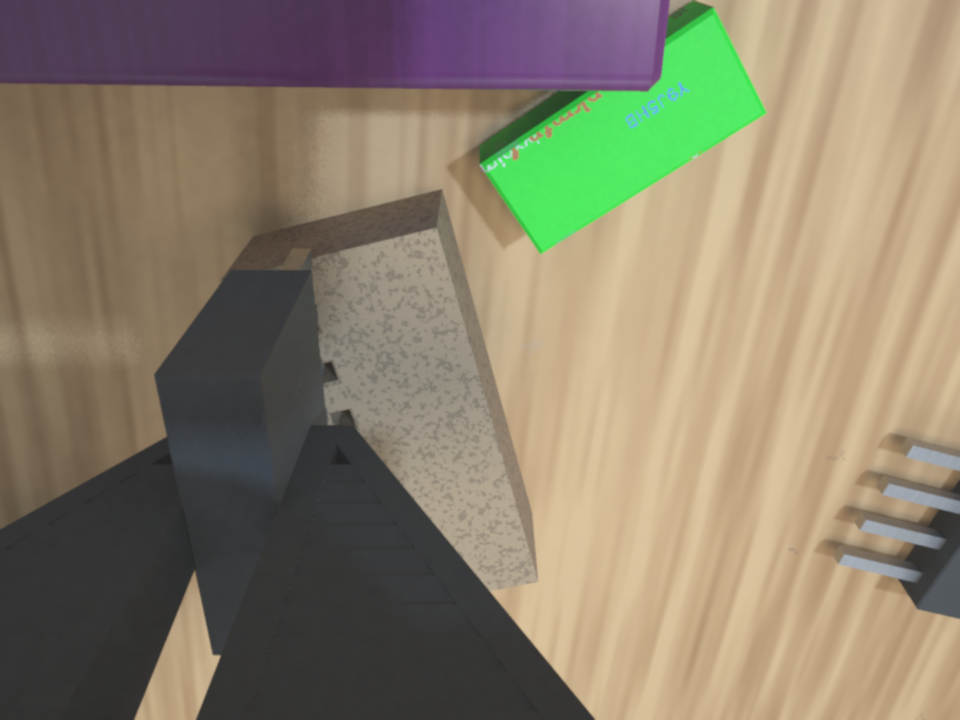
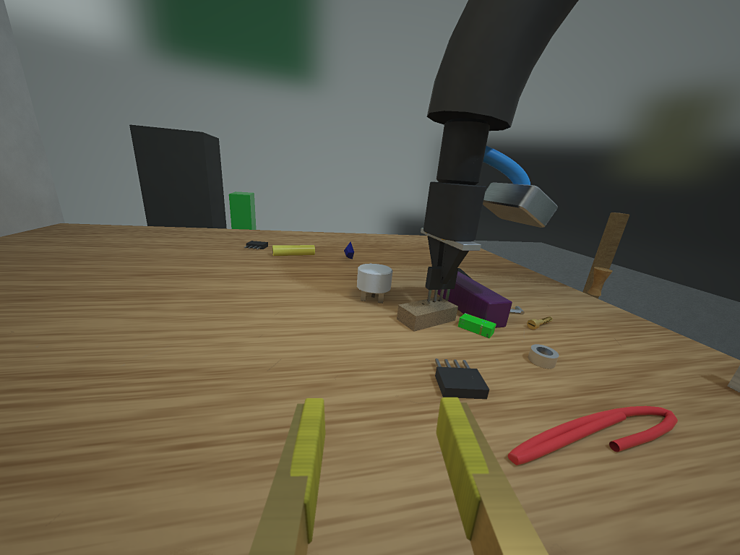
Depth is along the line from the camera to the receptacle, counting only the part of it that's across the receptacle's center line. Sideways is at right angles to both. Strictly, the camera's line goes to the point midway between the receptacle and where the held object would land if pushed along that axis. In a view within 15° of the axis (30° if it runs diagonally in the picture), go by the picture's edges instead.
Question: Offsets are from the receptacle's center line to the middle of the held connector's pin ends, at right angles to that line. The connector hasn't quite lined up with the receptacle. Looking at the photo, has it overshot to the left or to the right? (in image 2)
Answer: It has overshot to the right.
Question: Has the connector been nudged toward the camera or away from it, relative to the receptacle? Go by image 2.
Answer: Away from it
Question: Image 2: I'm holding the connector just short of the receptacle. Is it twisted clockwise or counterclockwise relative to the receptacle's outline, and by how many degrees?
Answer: Clockwise, 14 degrees.
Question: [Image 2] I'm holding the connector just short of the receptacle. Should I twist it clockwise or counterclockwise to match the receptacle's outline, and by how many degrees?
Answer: Counterclockwise, 14 degrees.
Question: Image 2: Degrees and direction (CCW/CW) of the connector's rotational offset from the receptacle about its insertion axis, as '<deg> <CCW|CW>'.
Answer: 14 CW
